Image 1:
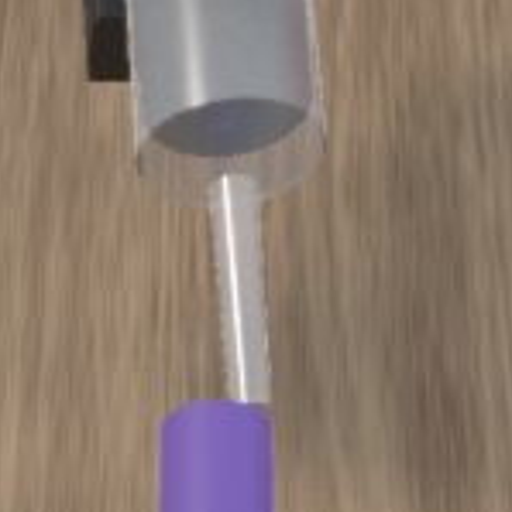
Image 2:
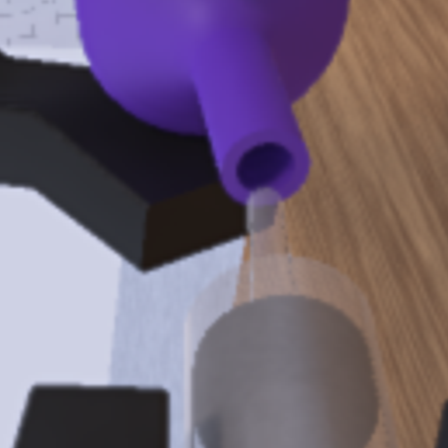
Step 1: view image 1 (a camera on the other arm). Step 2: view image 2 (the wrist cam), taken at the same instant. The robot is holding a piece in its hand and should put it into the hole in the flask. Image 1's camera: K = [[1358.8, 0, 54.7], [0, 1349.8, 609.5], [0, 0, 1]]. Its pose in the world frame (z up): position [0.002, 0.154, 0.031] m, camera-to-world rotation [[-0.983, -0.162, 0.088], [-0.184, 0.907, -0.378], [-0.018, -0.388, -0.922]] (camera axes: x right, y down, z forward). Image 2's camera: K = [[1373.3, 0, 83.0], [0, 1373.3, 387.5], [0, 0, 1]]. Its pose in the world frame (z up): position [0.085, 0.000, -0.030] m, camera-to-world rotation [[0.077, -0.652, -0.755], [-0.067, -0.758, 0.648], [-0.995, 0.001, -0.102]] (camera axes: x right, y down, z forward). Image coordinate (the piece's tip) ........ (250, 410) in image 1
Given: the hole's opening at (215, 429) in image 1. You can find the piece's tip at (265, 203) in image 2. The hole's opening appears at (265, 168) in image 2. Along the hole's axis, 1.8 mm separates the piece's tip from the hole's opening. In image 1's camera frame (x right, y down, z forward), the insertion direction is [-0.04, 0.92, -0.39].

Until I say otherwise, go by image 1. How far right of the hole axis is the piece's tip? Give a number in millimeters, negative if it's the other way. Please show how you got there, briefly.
Tip at (250, 410), hole at (215, 429)
Gap along the axis ≈ 1.8 mm
Pushed straight in, it lands at (251, 430)
Its miss has a component of 35.4 px right
Scale that way ≈ 13.06 px/mm
Offset = 35.4 / 13.06 = 2.7 mm
Final answer: 2.7
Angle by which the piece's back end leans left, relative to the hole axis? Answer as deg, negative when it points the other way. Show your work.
Tip at (250, 410)
30 mm back along its center line: (224, 78)
If it were straight, that would be at (245, 111)
The difference has a component of 20.8 px left
At about 11.92 px/mm, that's 20.8 / 11.92 = 1.7 mm
Its back end leans asin(1.7 / 30) = 3° that way, so its tip points right
Final answer: 3
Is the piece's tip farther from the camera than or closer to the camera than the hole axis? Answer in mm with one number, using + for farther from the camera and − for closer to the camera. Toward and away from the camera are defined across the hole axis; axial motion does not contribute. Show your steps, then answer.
Image 1: tip at (250, 410), hole at (215, 429)
Image 2: tip at (265, 203), hole at (265, 168)
Let g be the gap along the axis, d the offset away from image 1's camera, and s the offset to the right in image 1
s ≈ 2.7 mm
In image 1 it looks 1.4 mm out along the axis: 0.86 g - 0.51 d + 0.01 s = 1.4
In image 2 it looks -1.0 mm across the axis (right is positive): 0.87 d - 0.5 s = -1.0
Solving: g = 1.8 mm, d = 0.4 mm
Final answer: 0.4
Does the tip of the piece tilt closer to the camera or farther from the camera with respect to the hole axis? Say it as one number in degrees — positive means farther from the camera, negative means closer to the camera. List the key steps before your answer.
Tip at (250, 410)
30 mm back along its center line: (224, 78)
If it were straight, that would be at (245, 111)
The difference has a component of 37.6 px closer to the camera
At about 8.61 px/mm, that's 37.6 / 8.61 = 4.4 mm
Its back end leans asin(4.4 / 30) = 8° that way, so its tip points farther from the camera
Final answer: 8
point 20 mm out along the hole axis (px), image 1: (214, 220)
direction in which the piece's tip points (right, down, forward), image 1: [0.04, 0.97, -0.26]
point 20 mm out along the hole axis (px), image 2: (307, 296)
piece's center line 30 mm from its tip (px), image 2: (283, 390)
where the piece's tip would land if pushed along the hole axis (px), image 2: (261, 192)
